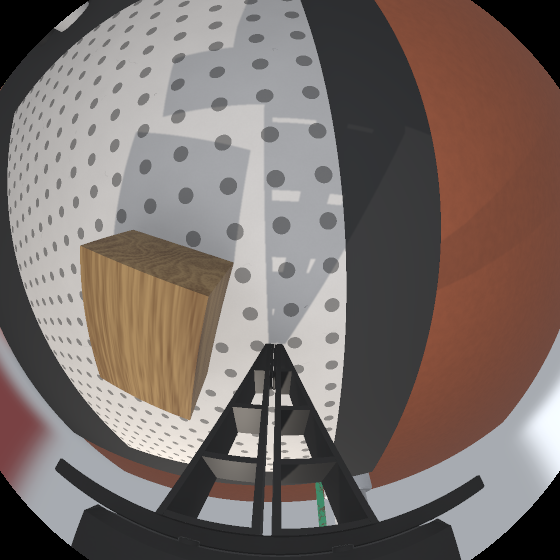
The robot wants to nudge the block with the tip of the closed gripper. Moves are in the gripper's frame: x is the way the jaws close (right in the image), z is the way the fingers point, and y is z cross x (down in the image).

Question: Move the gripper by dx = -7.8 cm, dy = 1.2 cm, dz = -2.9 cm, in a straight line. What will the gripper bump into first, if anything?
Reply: The block
